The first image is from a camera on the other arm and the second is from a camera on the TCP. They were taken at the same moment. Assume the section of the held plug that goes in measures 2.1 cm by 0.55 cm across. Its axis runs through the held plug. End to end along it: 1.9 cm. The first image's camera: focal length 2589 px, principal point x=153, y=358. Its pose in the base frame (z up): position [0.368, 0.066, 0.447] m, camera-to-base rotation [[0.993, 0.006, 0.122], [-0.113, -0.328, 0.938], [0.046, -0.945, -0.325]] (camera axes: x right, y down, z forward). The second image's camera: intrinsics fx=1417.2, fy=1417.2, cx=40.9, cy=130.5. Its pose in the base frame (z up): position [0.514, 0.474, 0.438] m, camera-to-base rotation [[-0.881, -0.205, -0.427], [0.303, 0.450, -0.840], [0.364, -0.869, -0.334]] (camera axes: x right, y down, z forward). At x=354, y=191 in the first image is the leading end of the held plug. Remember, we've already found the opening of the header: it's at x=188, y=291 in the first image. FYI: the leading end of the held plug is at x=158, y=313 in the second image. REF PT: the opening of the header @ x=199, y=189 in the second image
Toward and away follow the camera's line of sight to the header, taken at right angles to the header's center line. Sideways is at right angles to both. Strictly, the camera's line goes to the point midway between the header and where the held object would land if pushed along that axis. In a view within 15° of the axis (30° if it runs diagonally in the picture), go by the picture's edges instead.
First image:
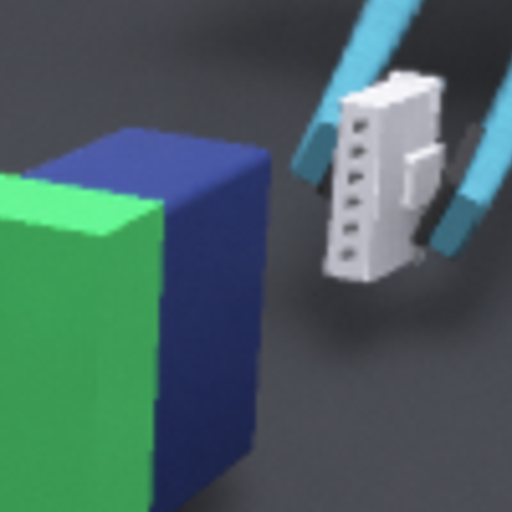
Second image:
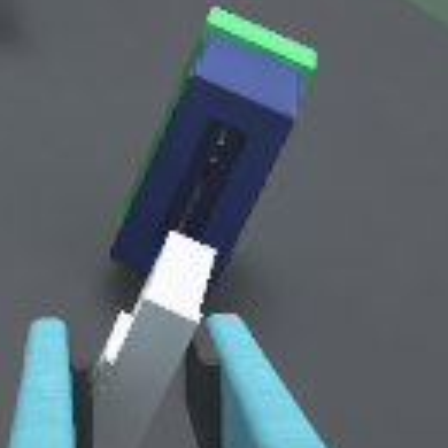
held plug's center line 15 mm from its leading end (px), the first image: x=398, y=172
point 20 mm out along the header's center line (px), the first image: x=266, y=244
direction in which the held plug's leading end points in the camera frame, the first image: [-0.42, 0.21, -0.88]
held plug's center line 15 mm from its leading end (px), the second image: x=136, y=377
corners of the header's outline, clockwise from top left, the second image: x=209, y=116, x=249, y=134, x=189, y=260, x=151, y=243
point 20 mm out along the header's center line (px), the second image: x=183, y=236
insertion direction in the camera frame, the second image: [0.21, -0.27, 0.94]
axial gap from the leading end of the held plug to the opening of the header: 46 mm
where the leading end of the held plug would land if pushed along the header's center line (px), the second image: x=199, y=190
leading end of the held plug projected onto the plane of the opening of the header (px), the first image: x=188, y=292
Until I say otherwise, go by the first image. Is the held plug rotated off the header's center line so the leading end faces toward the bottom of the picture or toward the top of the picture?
up
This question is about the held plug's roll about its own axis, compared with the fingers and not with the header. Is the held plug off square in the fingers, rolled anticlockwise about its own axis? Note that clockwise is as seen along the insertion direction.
no
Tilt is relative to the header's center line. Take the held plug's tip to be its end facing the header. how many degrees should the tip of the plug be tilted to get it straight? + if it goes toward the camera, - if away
-2°
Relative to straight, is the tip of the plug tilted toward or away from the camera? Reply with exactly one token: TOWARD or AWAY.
TOWARD
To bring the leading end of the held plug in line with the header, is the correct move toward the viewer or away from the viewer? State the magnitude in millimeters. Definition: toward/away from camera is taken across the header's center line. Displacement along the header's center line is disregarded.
0 mm
